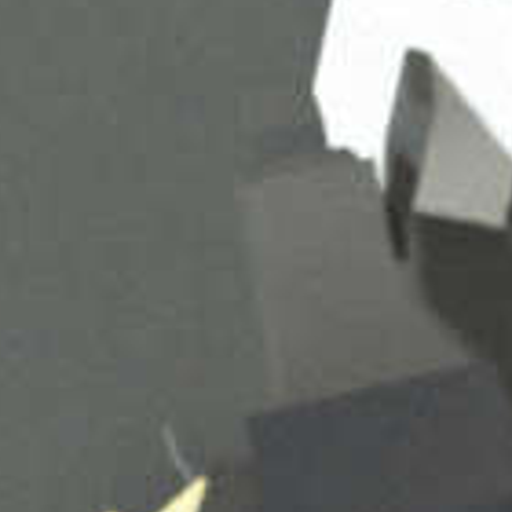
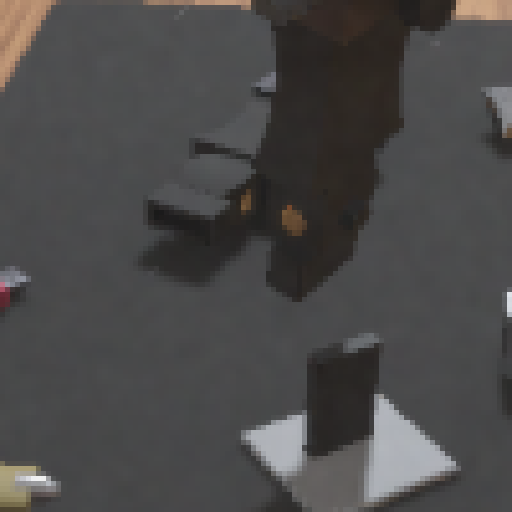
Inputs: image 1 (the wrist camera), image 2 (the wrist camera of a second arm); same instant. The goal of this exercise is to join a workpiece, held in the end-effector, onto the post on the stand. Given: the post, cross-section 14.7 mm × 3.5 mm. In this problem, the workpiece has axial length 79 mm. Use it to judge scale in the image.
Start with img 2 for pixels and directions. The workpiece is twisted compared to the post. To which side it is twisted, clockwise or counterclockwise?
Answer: Counterclockwise
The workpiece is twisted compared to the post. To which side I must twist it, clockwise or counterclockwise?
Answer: Clockwise
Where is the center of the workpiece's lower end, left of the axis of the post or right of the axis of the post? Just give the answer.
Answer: Left
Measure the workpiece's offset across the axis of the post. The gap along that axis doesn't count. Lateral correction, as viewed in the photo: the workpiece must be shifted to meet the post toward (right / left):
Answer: Right
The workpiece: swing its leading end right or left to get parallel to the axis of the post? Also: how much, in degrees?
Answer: 4 degrees right
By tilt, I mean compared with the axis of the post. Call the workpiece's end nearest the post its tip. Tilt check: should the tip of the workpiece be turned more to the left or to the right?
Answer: right
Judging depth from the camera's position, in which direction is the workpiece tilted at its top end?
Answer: Toward the camera's position
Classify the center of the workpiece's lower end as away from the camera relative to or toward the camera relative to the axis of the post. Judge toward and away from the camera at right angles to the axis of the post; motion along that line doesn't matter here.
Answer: Away
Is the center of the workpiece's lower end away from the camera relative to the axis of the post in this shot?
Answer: Yes
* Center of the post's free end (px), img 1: (408, 162)
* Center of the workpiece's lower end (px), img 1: (290, 162)
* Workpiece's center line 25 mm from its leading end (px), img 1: (321, 278)
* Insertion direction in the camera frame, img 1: [-0.03, -0.20, 0.98]
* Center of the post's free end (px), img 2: (345, 347)
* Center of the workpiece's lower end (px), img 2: (310, 270)
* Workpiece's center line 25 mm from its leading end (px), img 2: (325, 171)
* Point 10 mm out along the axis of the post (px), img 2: (348, 303)
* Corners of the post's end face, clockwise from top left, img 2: (308, 353), (371, 332), (381, 341), (318, 363)
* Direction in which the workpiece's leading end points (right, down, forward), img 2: [-0.06, 0.77, 0.63]
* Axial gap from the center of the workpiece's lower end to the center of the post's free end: 0.0095 m
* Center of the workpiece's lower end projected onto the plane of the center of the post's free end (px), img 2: (308, 310)
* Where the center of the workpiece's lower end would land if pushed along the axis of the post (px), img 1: (294, 132)
